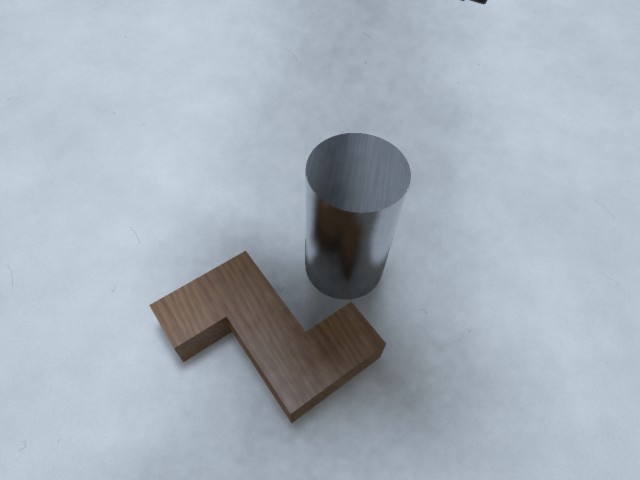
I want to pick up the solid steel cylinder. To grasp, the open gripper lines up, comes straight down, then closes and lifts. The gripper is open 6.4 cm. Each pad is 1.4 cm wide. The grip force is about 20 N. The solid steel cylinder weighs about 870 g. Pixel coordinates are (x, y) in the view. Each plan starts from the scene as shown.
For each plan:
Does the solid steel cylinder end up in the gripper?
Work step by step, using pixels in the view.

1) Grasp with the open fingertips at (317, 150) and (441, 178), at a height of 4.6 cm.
Way in: clear.
Between the pads: nothing. They close 0.7 cm to the side of it.
Answer: No

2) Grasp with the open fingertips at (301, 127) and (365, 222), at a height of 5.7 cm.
Way in: a finger hits the solid steel cylinder at (356, 200).
Answer: No
